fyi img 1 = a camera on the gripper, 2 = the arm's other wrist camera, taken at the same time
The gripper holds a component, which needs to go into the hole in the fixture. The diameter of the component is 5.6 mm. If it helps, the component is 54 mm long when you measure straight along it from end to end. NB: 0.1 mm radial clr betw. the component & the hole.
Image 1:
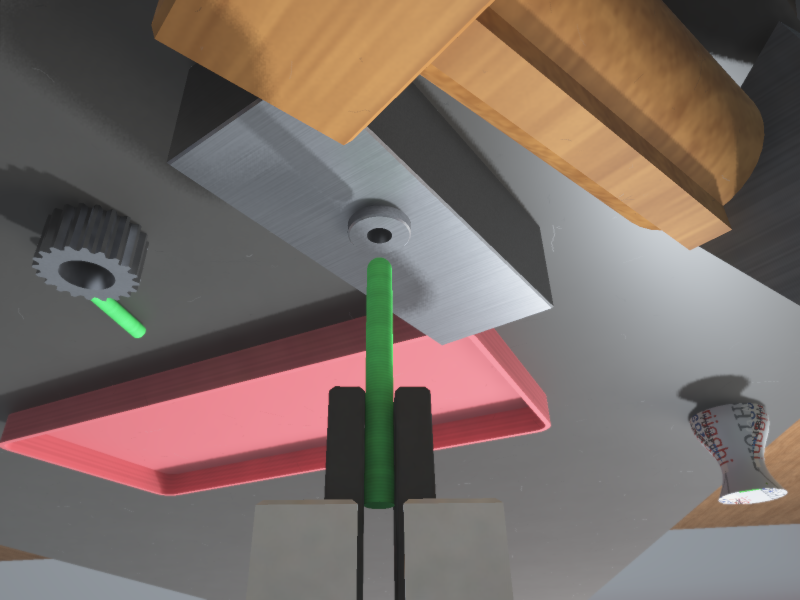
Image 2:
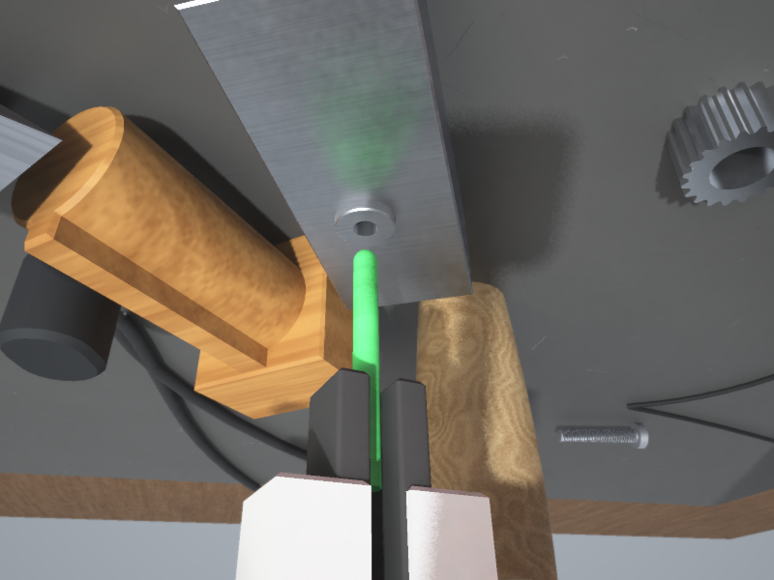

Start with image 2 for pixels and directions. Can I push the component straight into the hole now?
Yes. It's lined up and straight, so guide it straight in.
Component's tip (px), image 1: [379, 259]
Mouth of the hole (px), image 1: [379, 235]
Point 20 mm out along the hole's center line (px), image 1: [379, 309]
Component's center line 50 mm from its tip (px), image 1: [379, 482]
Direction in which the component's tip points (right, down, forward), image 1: [-0.02, -0.85, 0.52]
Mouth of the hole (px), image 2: [365, 228]
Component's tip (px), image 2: [365, 251]
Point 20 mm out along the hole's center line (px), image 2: [365, 300]
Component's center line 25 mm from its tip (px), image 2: [366, 348]
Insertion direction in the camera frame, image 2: [-0.02, -0.85, 0.52]
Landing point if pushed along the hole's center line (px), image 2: [365, 228]
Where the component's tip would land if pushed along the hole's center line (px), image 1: [379, 235]
